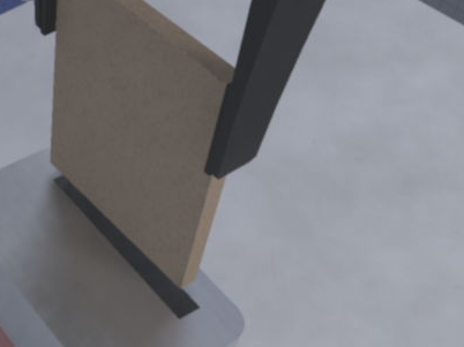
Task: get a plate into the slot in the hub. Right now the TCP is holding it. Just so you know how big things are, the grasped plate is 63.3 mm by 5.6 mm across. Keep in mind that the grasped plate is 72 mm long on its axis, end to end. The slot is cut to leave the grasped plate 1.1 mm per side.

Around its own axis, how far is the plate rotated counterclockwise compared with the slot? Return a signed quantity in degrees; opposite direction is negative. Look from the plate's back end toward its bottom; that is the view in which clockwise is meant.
+3
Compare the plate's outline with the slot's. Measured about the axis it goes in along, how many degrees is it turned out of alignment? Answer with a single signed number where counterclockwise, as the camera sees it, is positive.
+3 degrees
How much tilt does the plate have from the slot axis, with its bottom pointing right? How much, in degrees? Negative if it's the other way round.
0
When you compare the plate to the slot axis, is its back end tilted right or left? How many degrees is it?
0°
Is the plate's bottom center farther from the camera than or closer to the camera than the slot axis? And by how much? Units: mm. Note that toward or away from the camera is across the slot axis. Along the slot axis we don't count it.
Farther, 5.3 mm
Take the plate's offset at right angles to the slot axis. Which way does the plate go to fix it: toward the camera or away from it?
Toward the camera, 5.3 mm.
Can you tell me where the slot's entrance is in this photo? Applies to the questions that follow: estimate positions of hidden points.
(122, 239)
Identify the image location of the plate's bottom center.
(118, 218)
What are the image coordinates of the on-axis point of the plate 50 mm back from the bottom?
(137, 88)
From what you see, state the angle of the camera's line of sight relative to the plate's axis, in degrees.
42°
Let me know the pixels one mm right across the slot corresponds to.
3.3
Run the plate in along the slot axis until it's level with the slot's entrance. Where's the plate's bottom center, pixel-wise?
(117, 225)
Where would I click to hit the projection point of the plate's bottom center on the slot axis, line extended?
(123, 231)
